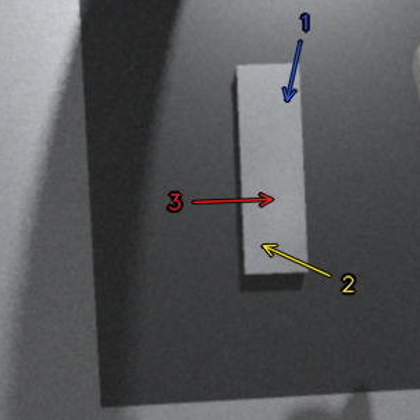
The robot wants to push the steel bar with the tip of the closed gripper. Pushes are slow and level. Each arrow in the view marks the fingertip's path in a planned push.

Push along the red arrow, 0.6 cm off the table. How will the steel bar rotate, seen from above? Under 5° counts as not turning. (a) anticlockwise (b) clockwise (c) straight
a
